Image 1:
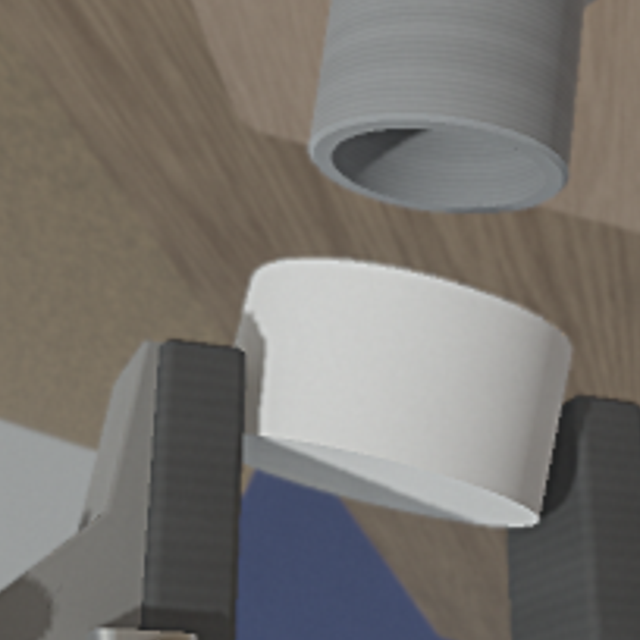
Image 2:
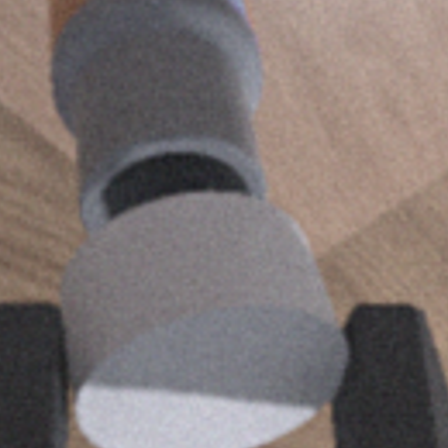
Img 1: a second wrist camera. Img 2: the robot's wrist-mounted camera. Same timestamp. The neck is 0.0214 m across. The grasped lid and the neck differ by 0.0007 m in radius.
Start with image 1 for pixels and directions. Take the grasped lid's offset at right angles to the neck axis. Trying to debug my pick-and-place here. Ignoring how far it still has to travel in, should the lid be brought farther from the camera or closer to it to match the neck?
Closer
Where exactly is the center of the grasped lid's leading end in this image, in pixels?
x=411, y=316
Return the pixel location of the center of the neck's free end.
x=437, y=170
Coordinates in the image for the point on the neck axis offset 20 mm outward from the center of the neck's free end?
x=407, y=410
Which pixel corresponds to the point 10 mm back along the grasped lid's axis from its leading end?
x=382, y=436
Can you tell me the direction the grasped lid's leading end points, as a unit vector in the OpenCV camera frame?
[0.24, -0.93, 0.29]
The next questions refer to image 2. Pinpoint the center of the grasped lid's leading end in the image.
x=186, y=283
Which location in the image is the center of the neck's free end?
x=174, y=209
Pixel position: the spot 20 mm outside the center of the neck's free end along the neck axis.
x=193, y=357
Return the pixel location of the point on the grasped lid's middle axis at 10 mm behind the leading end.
x=206, y=361
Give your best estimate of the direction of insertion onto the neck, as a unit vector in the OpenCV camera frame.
[-0.12, -0.83, 0.55]
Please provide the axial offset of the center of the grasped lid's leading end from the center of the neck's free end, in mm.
12.0 mm
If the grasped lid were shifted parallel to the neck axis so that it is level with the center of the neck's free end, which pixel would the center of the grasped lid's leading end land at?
x=174, y=198
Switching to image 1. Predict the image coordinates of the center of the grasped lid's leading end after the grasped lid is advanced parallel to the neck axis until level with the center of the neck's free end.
x=428, y=176
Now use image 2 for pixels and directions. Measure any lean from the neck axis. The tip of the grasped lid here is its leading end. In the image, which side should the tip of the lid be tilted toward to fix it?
Right
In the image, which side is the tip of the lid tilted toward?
Left
